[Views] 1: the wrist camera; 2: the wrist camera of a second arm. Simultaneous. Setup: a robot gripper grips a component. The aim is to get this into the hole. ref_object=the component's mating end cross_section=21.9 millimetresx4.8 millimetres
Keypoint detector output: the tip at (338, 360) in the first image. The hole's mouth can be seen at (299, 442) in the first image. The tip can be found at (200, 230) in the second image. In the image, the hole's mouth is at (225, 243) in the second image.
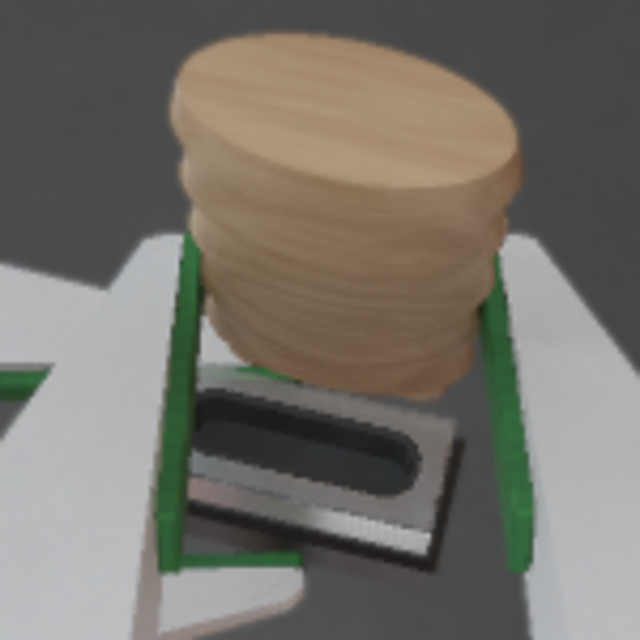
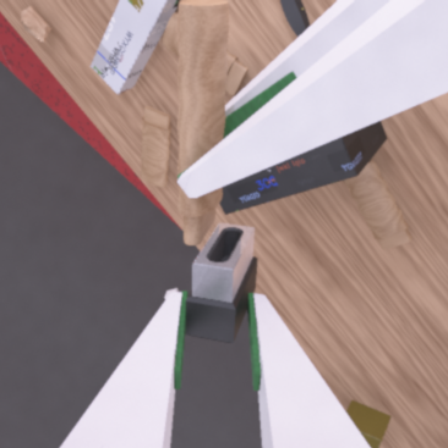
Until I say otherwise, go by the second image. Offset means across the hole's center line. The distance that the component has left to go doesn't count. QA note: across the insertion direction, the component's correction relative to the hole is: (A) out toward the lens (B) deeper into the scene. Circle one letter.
A
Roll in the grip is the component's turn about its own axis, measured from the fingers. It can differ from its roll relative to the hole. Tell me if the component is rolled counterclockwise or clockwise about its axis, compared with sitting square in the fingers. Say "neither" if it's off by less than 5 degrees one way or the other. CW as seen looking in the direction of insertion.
Clockwise
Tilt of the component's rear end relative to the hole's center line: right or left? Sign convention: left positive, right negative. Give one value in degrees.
0
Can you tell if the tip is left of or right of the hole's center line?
Left
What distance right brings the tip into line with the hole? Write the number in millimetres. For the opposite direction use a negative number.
8
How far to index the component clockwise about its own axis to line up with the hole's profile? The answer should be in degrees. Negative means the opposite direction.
1
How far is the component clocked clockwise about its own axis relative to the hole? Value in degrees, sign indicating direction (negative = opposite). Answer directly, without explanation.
-1
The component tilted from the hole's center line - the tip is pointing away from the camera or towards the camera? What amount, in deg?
0 degrees
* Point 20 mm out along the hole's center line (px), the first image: (298, 385)
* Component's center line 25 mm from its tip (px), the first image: (341, 275)
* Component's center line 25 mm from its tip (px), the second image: (201, 145)
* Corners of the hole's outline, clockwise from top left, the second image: (226, 227), (243, 229), (225, 262), (206, 259)
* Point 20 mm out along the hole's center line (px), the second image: (228, 177)
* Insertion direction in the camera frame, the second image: [-0.05, 0.85, 0.52]
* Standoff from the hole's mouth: 2 mm
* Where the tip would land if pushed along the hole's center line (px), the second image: (200, 237)
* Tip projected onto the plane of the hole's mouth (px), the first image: (338, 366)
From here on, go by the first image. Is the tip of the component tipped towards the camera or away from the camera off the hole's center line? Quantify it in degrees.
0 degrees
